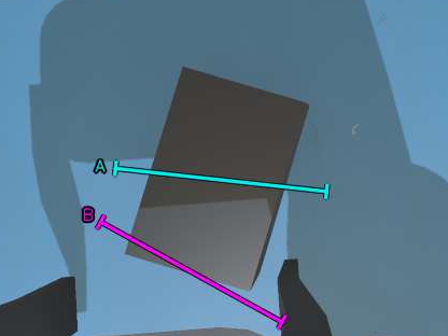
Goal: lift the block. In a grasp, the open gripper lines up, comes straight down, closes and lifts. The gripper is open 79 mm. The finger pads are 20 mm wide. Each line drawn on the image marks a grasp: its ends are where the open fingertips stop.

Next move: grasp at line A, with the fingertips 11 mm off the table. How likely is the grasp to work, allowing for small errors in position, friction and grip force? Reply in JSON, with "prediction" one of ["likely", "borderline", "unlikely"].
{"prediction": "likely"}
